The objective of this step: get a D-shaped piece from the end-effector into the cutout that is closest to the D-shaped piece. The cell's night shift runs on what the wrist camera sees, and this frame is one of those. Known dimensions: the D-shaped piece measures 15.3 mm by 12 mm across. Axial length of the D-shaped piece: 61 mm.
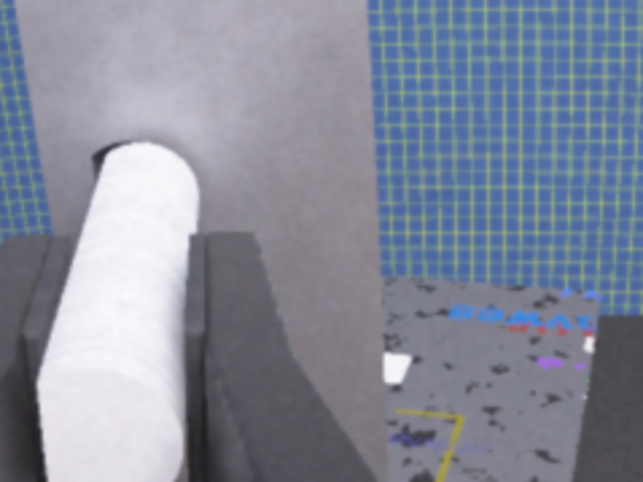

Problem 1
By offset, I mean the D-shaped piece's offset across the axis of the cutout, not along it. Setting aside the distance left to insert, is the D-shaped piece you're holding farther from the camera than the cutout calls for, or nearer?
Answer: Nearer

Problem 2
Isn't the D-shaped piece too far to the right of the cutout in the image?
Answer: Yes

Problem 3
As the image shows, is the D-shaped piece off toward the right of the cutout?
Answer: Yes

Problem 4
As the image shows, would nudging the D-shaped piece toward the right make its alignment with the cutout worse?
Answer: Yes

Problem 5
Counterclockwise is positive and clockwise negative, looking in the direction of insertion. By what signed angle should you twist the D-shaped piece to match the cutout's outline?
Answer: +6°
